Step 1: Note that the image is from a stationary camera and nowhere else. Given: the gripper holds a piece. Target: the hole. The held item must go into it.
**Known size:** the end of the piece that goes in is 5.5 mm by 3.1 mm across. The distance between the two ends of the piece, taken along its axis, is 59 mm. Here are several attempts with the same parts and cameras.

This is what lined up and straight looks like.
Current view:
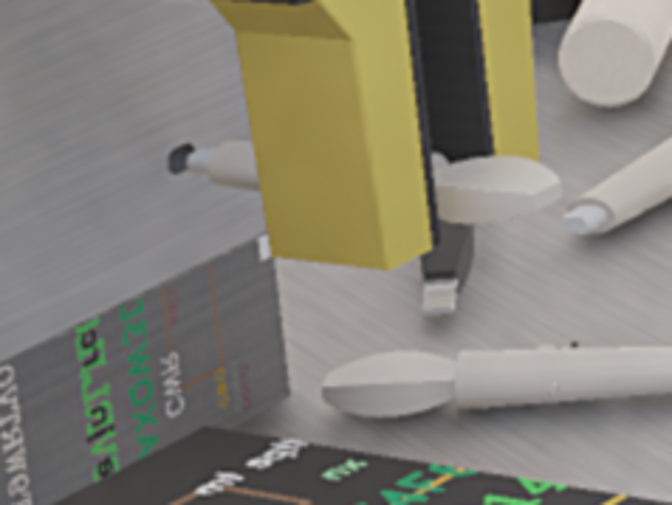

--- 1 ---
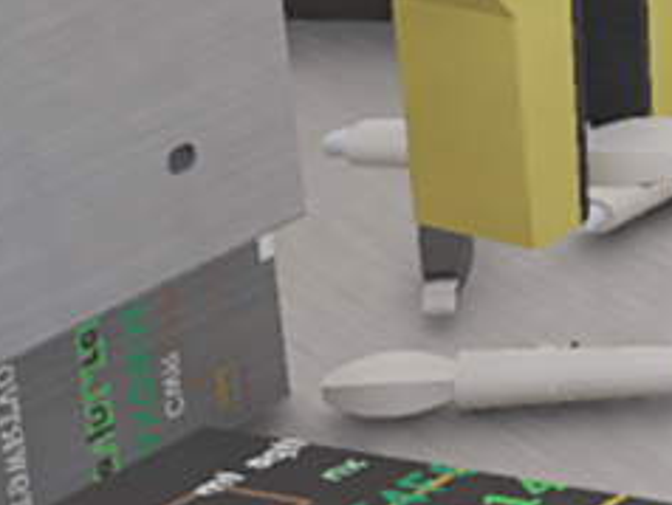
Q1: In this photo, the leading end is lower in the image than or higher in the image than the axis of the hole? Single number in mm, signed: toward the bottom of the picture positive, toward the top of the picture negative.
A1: -4
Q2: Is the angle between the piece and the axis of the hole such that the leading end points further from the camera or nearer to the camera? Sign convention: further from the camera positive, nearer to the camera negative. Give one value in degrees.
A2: 1
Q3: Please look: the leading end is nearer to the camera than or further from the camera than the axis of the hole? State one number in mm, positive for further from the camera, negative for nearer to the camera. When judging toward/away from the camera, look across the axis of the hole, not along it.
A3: -4
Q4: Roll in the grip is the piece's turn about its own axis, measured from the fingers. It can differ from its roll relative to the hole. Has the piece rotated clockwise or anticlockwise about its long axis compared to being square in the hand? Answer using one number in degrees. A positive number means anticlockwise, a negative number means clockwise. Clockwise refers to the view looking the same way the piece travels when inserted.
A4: 0
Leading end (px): (332, 142)
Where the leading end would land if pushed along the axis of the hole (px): (168, 127)

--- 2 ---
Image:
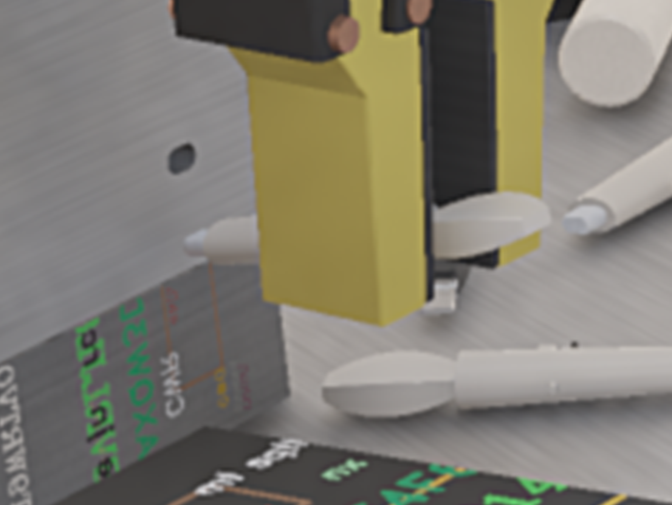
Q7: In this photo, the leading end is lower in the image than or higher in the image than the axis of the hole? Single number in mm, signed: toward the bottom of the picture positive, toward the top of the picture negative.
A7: 11
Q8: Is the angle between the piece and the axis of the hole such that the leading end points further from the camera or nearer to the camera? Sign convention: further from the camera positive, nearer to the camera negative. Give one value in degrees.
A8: 3
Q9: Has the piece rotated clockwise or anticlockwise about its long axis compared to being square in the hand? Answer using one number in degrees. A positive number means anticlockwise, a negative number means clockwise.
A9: 0
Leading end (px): (194, 243)
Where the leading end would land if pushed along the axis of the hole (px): (177, 242)

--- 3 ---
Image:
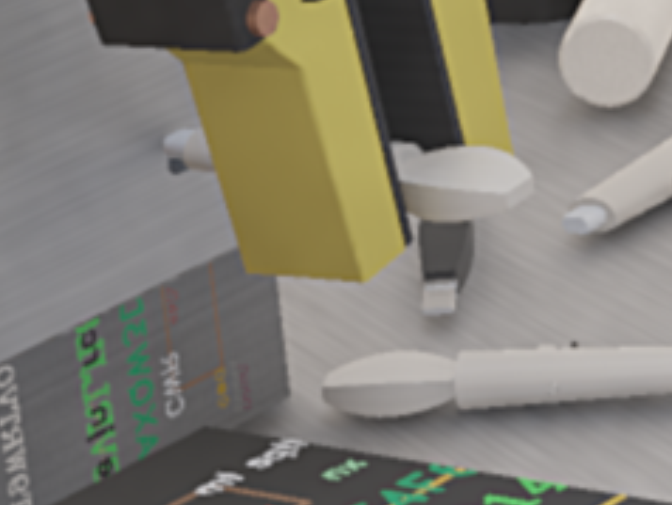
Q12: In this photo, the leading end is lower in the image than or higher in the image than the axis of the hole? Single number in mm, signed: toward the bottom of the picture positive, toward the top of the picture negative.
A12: -2
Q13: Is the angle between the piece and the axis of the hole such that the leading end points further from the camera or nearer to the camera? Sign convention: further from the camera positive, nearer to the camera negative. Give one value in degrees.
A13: 0
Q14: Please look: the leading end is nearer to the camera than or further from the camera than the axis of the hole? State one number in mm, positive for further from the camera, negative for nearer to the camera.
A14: -3
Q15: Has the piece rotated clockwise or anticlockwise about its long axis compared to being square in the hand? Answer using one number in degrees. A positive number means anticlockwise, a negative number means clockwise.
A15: -4
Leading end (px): (174, 142)
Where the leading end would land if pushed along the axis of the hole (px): (169, 142)

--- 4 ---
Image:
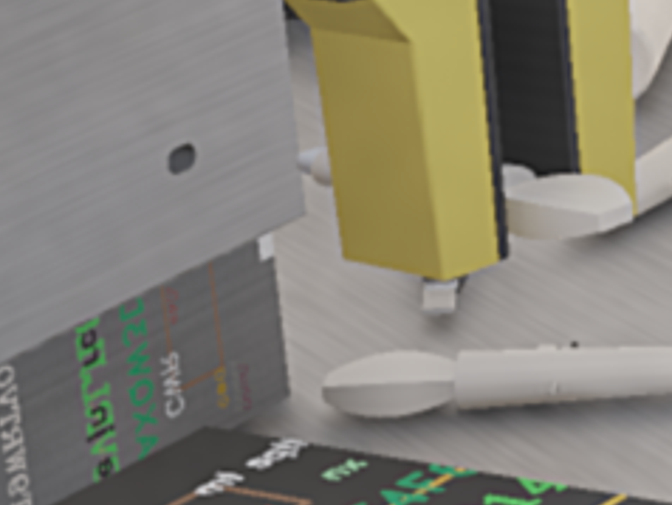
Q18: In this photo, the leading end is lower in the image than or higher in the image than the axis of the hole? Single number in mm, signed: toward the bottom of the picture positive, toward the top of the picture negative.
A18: -2
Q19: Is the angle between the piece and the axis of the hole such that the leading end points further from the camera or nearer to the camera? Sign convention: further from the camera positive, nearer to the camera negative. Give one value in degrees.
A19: 10
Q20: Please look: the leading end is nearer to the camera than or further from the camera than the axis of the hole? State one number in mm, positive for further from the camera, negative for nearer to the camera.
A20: 5
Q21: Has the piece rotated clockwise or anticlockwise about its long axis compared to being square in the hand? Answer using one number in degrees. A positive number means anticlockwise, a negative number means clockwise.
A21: 0
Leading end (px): (309, 159)
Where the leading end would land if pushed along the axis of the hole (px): (204, 149)

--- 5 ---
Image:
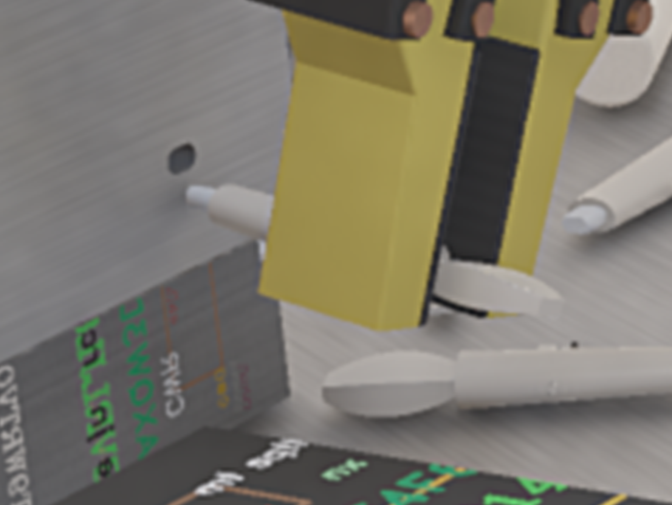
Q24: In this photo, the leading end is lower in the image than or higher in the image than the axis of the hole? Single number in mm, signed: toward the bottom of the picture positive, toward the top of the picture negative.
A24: 5
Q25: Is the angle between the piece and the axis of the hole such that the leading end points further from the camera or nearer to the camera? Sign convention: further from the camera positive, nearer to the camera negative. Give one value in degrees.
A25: -5
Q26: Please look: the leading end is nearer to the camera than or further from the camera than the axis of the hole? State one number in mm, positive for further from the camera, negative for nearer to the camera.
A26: 3
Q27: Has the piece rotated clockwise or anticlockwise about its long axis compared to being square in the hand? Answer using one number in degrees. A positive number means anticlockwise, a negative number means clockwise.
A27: -6
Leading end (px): (195, 196)
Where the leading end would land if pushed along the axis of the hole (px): (192, 195)

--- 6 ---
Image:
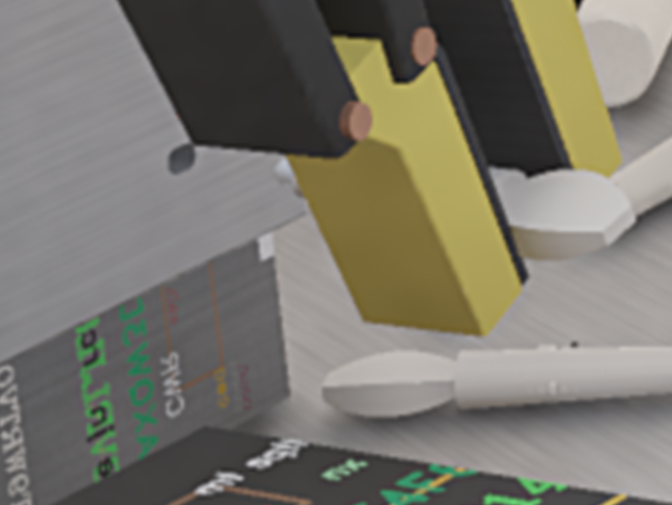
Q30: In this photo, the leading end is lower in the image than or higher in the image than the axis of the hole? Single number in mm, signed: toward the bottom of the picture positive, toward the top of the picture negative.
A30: 0
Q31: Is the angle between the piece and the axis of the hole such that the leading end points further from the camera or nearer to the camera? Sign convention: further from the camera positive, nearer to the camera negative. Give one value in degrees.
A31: 6
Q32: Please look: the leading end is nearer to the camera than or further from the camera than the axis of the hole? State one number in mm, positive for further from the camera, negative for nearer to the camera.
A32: -4
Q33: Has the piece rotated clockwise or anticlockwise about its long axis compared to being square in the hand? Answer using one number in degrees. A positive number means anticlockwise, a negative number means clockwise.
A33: -5
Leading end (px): (286, 168)
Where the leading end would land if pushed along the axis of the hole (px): (163, 155)

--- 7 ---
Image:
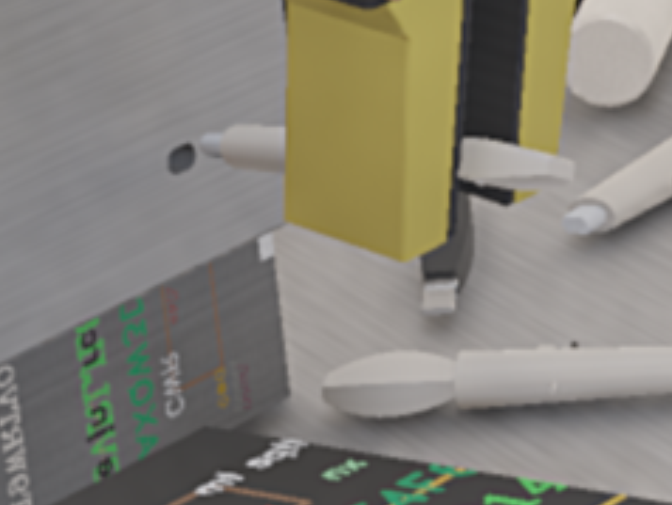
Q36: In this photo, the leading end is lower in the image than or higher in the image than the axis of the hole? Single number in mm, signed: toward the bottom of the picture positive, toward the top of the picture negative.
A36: -2
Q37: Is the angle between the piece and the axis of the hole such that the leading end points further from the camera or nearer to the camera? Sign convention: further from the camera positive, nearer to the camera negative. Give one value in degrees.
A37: 1
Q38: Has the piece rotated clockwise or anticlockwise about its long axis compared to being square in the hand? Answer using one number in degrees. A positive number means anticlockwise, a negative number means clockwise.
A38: -25
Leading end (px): (210, 145)
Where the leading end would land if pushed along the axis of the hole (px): (182, 143)
